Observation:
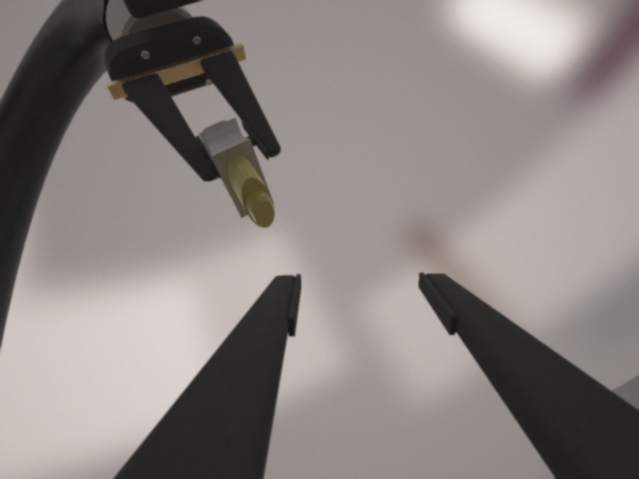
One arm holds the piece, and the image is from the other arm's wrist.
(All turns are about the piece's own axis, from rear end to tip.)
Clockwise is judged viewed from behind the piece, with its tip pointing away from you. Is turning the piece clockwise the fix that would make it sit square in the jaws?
no
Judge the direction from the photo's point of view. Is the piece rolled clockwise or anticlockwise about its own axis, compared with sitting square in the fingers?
anticlockwise
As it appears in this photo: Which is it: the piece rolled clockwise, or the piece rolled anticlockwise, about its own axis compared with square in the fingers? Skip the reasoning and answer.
anticlockwise
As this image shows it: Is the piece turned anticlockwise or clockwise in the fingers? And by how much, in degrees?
anticlockwise, 6°
